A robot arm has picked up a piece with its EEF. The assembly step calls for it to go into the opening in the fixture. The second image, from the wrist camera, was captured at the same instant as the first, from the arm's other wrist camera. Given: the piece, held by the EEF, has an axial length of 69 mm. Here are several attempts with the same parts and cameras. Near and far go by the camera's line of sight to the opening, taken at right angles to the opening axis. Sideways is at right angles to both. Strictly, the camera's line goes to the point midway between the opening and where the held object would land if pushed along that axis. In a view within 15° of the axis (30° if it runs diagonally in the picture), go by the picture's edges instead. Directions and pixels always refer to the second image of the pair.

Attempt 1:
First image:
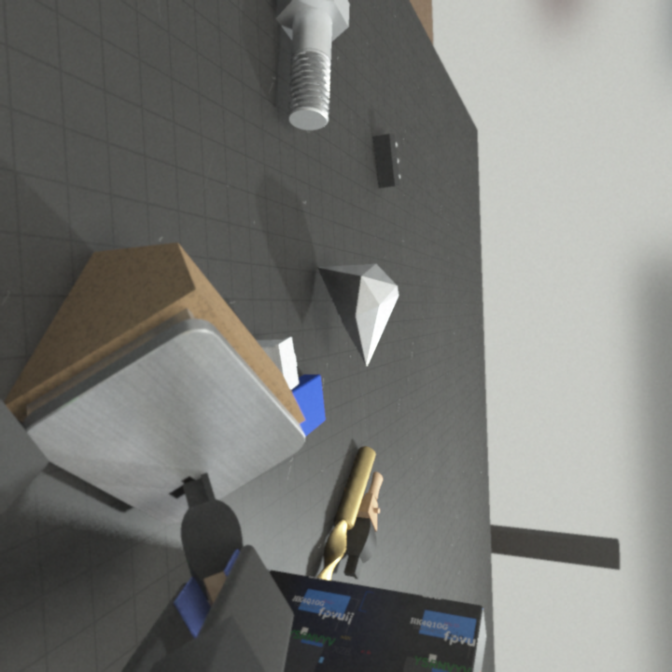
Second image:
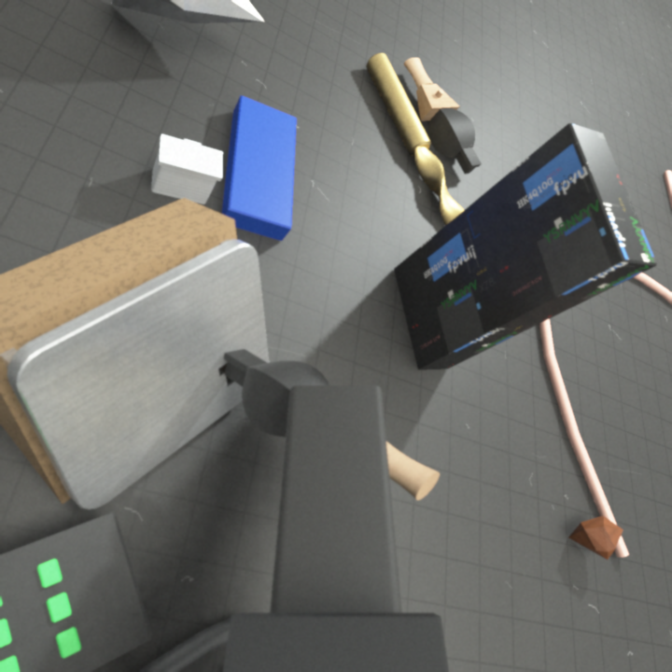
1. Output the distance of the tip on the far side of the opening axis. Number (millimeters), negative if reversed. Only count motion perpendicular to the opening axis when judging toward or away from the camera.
-3.0
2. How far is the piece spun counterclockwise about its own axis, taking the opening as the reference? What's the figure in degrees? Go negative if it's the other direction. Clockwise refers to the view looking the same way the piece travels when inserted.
-25
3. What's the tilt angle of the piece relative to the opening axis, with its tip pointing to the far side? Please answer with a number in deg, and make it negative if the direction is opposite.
0
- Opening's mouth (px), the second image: (231, 371)
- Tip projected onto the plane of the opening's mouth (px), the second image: (231, 361)
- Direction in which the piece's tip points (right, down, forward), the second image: [-0.77, -0.40, 0.49]

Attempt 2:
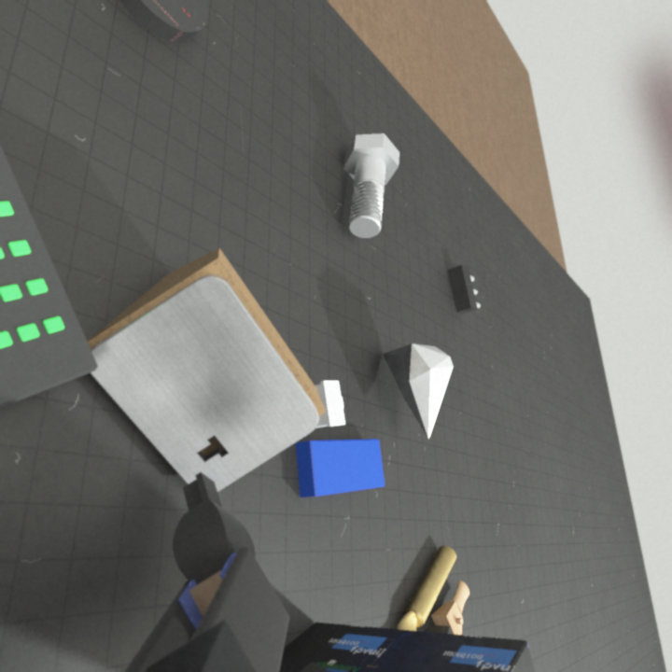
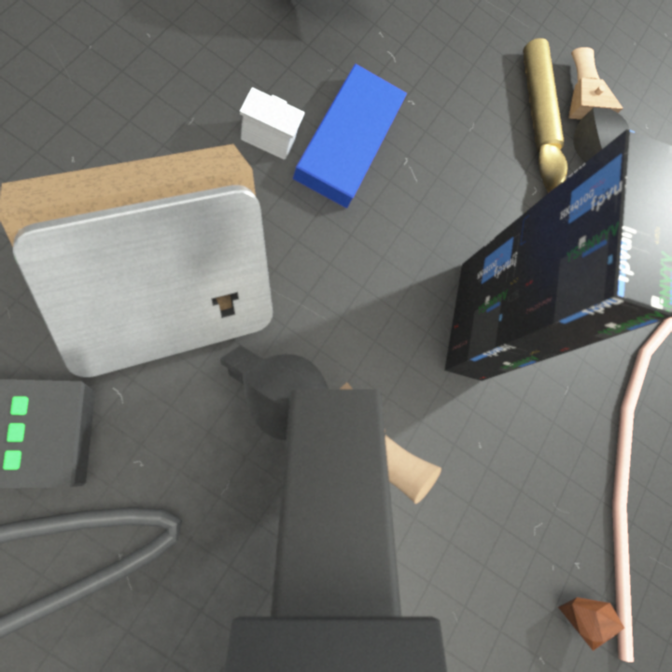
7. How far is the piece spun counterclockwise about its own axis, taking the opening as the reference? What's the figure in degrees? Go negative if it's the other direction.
-2
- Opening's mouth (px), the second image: (226, 305)
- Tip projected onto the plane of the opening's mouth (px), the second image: (210, 311)
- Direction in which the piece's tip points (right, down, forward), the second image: [-0.77, -0.40, 0.49]
